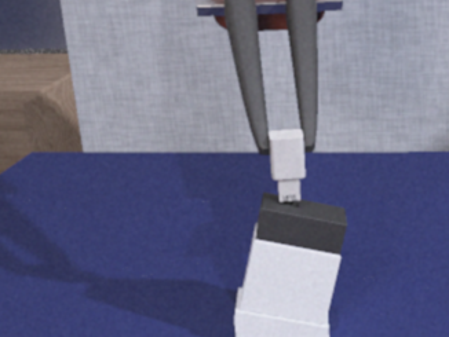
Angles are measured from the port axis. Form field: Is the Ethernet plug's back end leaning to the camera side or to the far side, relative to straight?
The back end leans 10° to the camera side.
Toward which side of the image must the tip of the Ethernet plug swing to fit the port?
Left
